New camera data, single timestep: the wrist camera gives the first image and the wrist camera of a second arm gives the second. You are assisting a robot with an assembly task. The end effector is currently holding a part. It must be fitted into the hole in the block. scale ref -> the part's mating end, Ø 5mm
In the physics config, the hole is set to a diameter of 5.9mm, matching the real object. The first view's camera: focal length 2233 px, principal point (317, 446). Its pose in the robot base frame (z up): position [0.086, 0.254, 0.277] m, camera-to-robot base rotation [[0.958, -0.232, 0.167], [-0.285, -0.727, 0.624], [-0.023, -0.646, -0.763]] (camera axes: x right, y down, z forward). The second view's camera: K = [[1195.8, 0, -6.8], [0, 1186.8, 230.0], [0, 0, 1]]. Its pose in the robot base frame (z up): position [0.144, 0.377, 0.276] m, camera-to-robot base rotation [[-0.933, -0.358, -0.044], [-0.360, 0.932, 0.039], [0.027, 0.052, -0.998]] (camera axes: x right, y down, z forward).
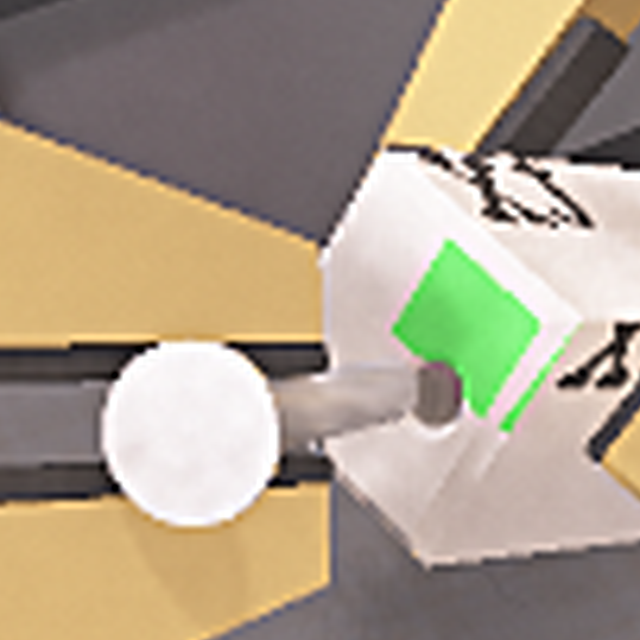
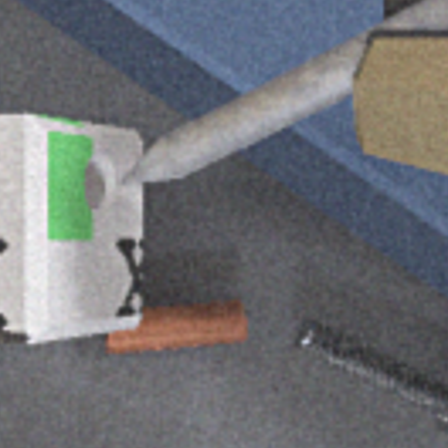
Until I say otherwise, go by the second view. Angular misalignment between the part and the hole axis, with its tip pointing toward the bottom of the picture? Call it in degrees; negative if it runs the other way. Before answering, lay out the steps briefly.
Tip at (122, 182)
30 mm back along its center line: (341, 71)
If it were straight, that would be at (384, 175)
The difference has a component of 103.5 px toward the top of the picture
At about 9.94 px/mm, that's 103.5 / 9.94 = 10.4 mm
Its tail end leans asin(10.4 / 30) = 20° that way, so its tip points toward the bottom of the picture
Final answer: 20
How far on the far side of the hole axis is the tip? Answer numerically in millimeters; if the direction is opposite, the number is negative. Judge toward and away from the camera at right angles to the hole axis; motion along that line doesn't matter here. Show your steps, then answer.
The second view: tip at (122, 182), hole at (99, 184)
The first view: tip at (412, 384), hole at (429, 395)
Let g be the gap along the axis, d the offset away from the second view's camera, and s the offset downward in the second view
s ≈ -0.2 mm
In the second view it looks 2.6 mm out along the axis: 0.88 g + 0.48 d = 2.6
In the first view it looks -0.9 mm across the axis (down is positive): 0.8 d - 0.6 s = -0.9
Solving: g = 3.6 mm, d = -1.3 mm
Final answer: -1.3
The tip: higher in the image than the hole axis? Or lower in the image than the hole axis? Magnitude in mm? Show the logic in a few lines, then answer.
Tip at (122, 182), hole at (99, 184)
Gap along the axis ≈ 3.7 mm
Pushed straight in, it lands at (94, 182)
Its miss has a component of 1.9 px toward the top of the picture
Scale that way ≈ 8.43 px/mm
Offset = 1.9 / 8.43 = 0.2 mm
Final answer: 0.2 mm higher
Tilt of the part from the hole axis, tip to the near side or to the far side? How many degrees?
12° to the far side
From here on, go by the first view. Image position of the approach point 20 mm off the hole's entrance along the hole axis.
(274, 399)
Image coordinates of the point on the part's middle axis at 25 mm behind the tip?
(327, 403)
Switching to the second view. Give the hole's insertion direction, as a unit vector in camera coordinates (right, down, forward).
[-0.83, 0.00, 0.56]
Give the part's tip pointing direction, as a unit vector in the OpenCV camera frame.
[-0.65, 0.34, 0.69]
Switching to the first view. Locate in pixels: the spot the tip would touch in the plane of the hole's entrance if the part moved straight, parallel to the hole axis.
(438, 384)
